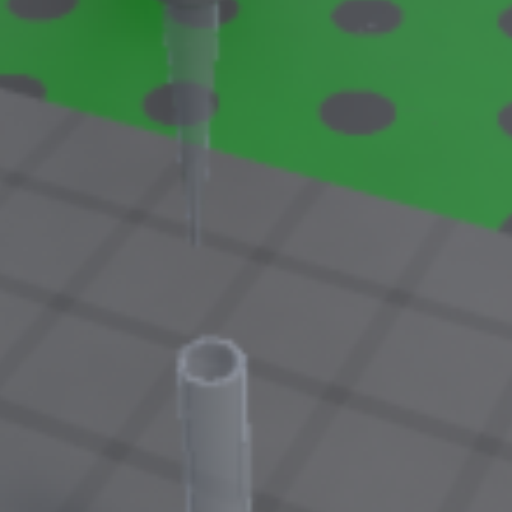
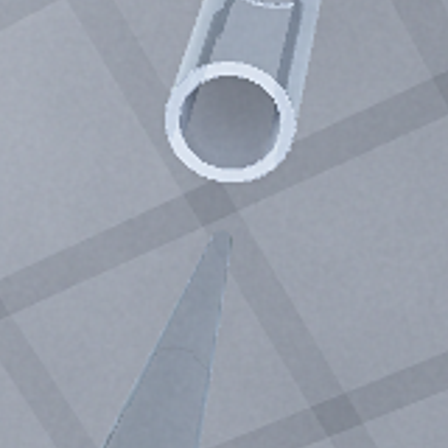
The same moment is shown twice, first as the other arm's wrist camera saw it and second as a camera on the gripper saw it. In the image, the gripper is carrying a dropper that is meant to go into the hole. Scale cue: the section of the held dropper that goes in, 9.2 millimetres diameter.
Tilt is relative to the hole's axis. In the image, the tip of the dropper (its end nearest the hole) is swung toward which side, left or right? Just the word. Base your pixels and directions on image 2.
right

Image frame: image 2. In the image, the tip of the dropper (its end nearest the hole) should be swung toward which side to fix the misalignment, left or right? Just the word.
left

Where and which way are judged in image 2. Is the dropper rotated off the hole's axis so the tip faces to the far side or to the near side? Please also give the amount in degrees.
Near side, 1°

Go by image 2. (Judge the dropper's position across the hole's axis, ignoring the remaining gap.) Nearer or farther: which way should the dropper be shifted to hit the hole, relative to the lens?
Farther

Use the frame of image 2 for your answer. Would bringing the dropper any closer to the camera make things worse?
Yes
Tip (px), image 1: [195, 243]
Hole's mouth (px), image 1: [211, 361]
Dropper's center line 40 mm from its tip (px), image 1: [191, 49]
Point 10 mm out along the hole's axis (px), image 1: [209, 321]
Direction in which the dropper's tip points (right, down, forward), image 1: [-0.01, 0.72, 0.69]
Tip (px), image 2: [222, 239]
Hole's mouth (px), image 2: [229, 123]
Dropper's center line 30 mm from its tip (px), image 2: [160, 425]
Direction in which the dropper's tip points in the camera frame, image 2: [0.21, -0.48, 0.85]
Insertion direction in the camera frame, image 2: [0.18, -0.47, 0.86]
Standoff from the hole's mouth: 26.8 mm
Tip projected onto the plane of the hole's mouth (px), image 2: [252, 117]
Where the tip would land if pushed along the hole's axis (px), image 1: [201, 356]

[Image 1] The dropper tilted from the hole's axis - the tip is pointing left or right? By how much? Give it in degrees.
Left, 1°
